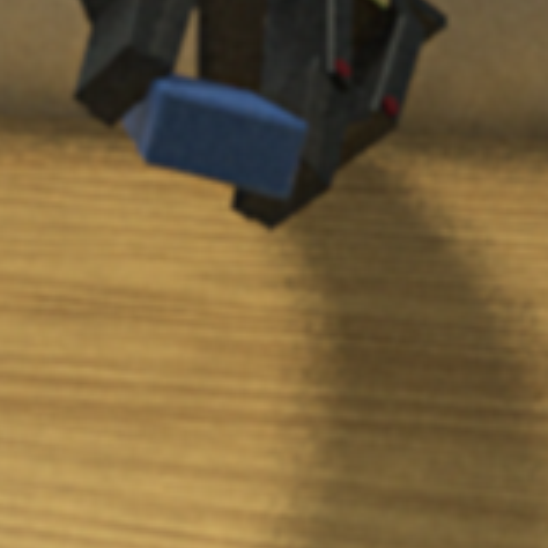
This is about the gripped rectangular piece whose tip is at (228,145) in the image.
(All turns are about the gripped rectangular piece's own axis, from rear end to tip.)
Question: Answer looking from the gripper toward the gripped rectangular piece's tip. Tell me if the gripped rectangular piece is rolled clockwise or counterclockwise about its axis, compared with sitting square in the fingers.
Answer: Clockwise

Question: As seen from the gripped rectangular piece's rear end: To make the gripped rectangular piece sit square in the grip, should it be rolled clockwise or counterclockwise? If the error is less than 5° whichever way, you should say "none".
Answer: Counterclockwise

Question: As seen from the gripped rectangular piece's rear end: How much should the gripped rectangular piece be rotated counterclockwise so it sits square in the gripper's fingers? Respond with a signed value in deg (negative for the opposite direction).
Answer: 20

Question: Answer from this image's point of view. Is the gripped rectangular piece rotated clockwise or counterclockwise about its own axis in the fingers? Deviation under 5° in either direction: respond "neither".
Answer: Counterclockwise
